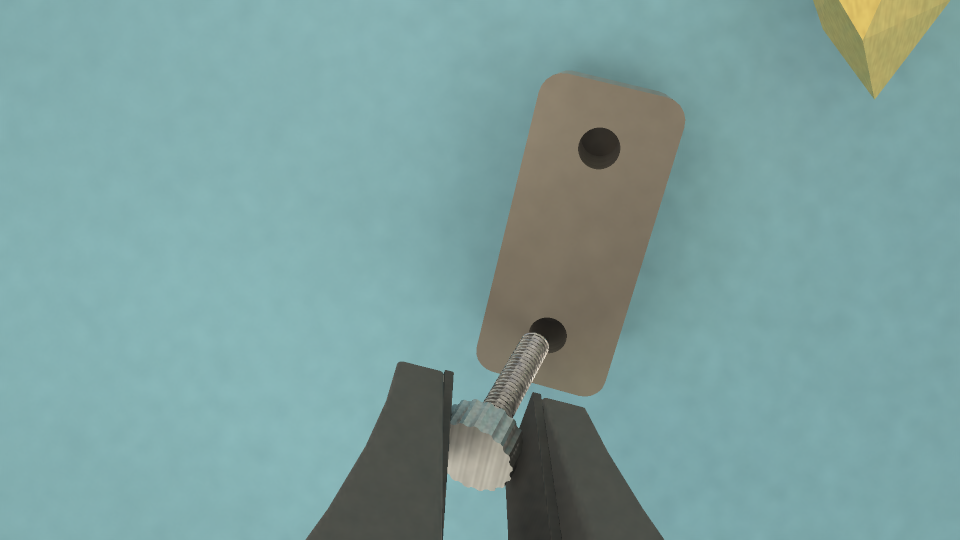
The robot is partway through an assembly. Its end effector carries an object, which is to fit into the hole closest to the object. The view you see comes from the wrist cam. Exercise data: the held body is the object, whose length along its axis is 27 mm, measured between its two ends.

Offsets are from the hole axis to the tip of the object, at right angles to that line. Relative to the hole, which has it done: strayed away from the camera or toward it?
away
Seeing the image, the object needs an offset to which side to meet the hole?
The right
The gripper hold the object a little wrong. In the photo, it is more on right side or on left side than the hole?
Left side
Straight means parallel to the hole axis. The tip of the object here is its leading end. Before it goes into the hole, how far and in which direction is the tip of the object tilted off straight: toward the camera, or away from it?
17° toward the camera
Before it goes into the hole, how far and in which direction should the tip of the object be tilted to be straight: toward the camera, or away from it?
17° away from the camera
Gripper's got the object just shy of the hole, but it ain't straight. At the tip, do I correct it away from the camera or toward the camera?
Away
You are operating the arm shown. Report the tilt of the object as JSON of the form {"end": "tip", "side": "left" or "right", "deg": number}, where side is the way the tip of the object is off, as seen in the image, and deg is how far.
{"end": "tip", "side": "right", "deg": 11}
